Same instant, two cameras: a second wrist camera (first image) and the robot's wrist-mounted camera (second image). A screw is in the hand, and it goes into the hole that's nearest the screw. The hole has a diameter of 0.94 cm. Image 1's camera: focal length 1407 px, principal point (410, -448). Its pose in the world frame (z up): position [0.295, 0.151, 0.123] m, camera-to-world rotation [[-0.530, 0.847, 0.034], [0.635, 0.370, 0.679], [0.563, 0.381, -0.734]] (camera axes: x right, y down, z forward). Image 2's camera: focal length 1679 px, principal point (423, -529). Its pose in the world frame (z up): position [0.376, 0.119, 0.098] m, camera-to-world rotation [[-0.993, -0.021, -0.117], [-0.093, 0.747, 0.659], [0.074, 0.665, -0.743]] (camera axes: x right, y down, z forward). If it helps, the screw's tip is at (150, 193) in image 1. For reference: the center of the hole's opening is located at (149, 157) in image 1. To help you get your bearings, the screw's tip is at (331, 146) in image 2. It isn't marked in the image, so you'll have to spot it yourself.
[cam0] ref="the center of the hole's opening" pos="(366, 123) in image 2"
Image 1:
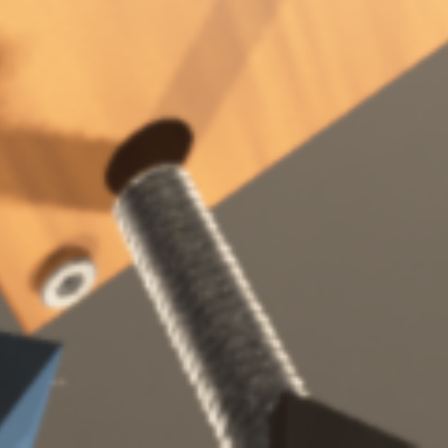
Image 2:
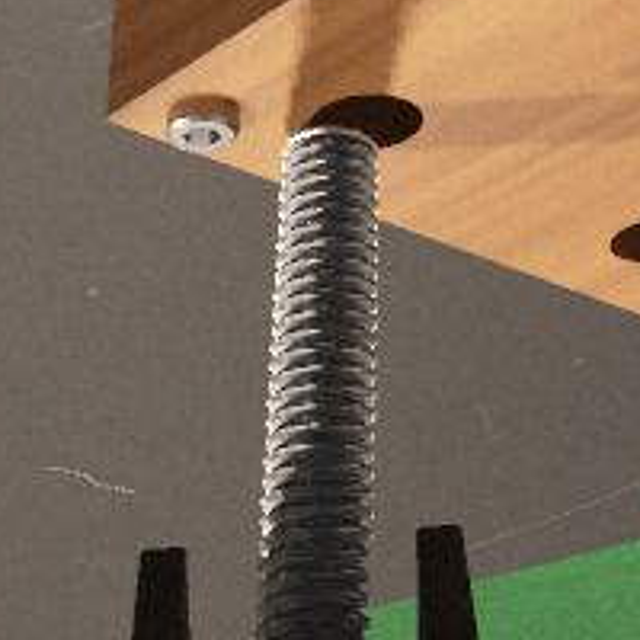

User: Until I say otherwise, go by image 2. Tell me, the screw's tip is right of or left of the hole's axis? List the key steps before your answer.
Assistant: Tip at (331, 146), hole at (366, 123)
Gap along the axis ≈ 1.3 mm
Pushed straight in, it lands at (330, 131)
Its miss has a component of 36.1 px left
Scale that way ≈ 12.19 px/mm
Offset = 36.1 / 12.19 = 3.0 mm
So: Left

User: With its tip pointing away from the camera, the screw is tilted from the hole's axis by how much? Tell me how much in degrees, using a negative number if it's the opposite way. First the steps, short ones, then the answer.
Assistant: Tip at (331, 146)
30 mm back along its center line: (315, 570)
If it were straight, that would be at (345, 569)
The difference has a component of 0.4 px closer to the camera
At about 4.55 px/mm, that's 0.4 / 4.55 = 0.1 mm
Its tail end leans asin(0.1 / 30) = 0° that way
So: 0

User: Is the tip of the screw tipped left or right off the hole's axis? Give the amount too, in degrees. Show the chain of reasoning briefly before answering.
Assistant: Tip at (331, 146)
30 mm back along its center line: (315, 570)
If it were straight, that would be at (345, 569)
The difference has a component of 30.8 px left
At about 14.67 px/mm, that's 30.8 / 14.67 = 2.1 mm
Its tail end leans asin(2.1 / 30) = 4° that way, so its tip points right
So: Right, 4°

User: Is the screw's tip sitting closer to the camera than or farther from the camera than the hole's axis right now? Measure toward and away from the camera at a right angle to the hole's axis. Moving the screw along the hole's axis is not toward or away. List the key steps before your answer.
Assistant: Image 2: tip at (331, 146), hole at (366, 123)
Image 1: tip at (150, 193), hole at (149, 157)
Let g be the gap along the axis, d the offset away from image 2's camera, and s the offset to the right in image 2
s ≈ -3.0 mm
In image 2 it looks 1.6 mm out along the axis: 0.89 g + 0.45 d + 0.01 s = 1.6
In image 1 it looks -1.6 mm across the axis (right is positive): 0.64 d + 0.77 s = -1.6
Solving: g = 1.3 mm, d = 1.1 mm
So: Farther
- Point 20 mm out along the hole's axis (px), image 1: (248, 319)
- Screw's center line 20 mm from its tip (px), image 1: (240, 371)
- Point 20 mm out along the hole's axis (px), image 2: (379, 383)
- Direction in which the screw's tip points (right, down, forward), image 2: [0.00, -0.66, 0.75]
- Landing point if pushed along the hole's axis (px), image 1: (144, 183)

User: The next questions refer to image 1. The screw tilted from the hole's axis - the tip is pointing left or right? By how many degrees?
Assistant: Right, 3°

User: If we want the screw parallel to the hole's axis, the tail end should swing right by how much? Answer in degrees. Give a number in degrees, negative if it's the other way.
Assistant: 3
